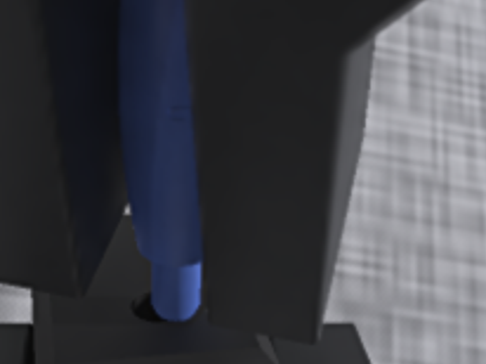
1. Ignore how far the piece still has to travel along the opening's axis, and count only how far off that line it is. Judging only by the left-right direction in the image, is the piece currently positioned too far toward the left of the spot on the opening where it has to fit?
No

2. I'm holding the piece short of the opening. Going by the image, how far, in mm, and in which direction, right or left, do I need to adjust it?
1.5 mm, left

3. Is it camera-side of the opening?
Yes.

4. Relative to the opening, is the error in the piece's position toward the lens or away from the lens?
Toward the lens

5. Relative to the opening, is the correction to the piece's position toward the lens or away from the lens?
Away from the lens
